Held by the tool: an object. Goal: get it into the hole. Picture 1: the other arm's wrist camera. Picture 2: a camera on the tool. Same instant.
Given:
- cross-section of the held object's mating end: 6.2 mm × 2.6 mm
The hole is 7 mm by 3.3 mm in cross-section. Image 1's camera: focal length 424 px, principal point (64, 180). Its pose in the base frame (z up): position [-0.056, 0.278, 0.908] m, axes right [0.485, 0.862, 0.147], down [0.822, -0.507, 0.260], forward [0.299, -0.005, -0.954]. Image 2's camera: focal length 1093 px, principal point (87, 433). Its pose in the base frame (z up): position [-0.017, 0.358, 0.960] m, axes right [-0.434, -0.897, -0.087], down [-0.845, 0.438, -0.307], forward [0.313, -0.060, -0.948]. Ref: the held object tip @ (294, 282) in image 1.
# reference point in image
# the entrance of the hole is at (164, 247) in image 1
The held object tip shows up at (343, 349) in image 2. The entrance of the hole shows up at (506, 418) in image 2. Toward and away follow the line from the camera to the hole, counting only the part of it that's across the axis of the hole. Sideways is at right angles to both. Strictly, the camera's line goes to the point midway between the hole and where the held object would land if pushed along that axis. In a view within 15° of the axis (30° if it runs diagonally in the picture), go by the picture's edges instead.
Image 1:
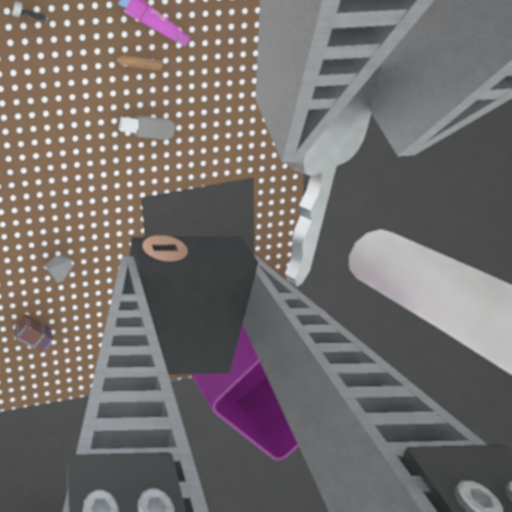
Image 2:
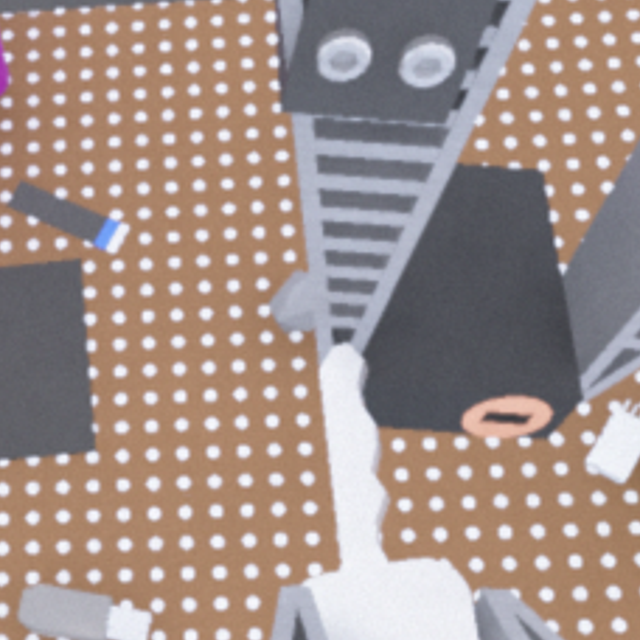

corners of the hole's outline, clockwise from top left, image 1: (151, 244), (175, 244), (178, 251), (153, 251)
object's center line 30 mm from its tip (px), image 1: (321, 171)
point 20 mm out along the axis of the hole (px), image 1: (173, 183)
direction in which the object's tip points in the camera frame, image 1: [0.05, 0.90, 0.44]
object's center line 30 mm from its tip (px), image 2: (370, 561)
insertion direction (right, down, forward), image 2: [0.06, -0.88, 0.47]
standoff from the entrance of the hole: 0.0009 m
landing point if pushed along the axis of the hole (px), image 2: (342, 344)
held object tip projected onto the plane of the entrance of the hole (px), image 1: (293, 284)
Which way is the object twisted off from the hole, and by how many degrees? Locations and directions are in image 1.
Counterclockwise, 29°
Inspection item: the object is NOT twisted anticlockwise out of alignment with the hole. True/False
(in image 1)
False
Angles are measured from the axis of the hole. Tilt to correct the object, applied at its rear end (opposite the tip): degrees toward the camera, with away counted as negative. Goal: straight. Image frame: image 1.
-2°
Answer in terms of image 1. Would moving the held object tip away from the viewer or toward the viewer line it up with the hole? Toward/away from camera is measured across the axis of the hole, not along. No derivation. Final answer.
away
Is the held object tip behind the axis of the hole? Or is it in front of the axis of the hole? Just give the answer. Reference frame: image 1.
in front
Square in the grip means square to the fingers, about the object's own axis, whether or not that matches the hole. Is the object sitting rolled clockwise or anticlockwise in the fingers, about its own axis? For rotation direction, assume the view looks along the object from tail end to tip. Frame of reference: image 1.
anticlockwise
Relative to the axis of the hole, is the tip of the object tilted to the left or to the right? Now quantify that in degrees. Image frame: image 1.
right, 3°
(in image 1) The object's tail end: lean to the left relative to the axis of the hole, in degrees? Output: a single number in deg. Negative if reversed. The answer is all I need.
3
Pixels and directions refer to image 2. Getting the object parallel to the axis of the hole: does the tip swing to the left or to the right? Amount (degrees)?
right, 3°
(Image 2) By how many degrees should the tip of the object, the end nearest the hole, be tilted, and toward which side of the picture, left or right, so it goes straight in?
3° to the right
